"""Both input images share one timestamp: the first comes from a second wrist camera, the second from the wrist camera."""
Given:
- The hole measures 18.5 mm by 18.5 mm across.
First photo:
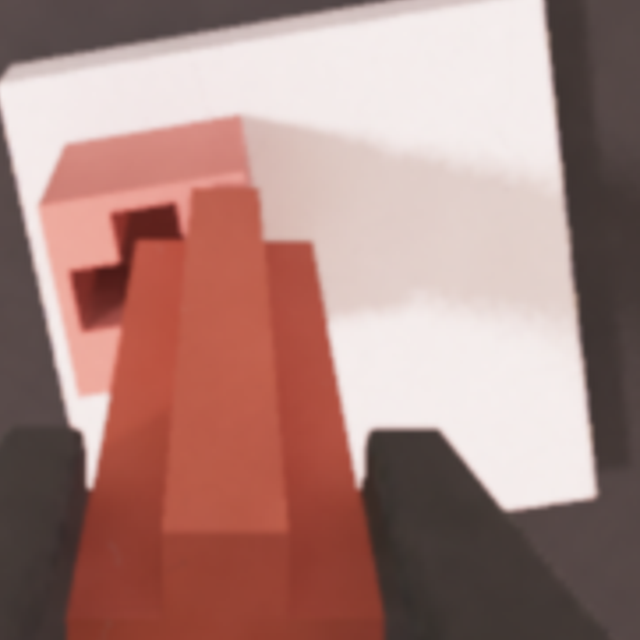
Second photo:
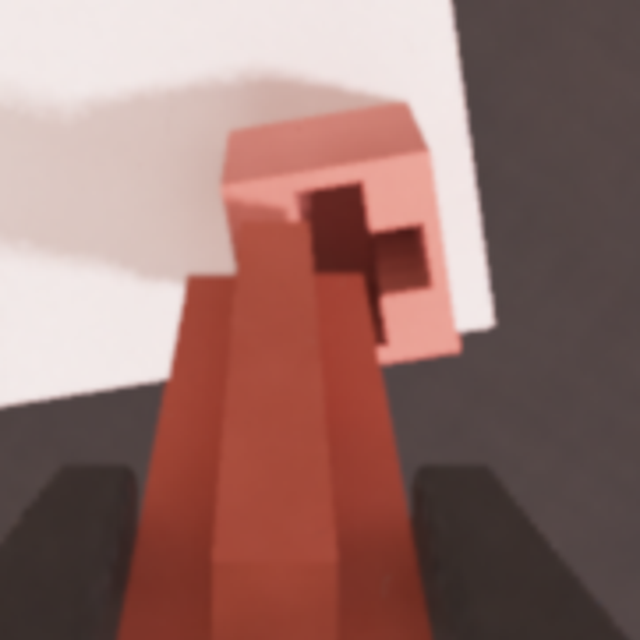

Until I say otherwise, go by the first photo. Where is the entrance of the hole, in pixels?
x=158, y=288
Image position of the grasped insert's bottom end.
x=225, y=272
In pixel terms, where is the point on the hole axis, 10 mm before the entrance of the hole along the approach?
x=154, y=319
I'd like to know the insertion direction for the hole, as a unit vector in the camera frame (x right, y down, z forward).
[0.00, -0.30, 0.95]
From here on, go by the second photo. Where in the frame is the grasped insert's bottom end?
x=274, y=306
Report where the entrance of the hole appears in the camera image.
x=342, y=269
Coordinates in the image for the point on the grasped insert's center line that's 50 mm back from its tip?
x=274, y=512
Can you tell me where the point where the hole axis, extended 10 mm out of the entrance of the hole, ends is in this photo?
x=346, y=298
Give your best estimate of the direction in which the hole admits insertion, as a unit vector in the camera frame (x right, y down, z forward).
[0.00, -0.30, 0.95]
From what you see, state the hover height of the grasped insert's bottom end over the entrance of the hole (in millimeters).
3.4 mm
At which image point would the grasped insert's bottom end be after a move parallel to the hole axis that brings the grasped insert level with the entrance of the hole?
x=274, y=296
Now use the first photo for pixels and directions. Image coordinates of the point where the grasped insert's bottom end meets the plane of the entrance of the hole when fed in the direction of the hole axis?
x=225, y=262
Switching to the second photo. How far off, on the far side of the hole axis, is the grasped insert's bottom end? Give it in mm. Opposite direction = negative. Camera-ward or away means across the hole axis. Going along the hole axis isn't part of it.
+2.4
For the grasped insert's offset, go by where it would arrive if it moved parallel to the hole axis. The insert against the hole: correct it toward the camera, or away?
toward the camera
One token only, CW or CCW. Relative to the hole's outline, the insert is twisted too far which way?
CW
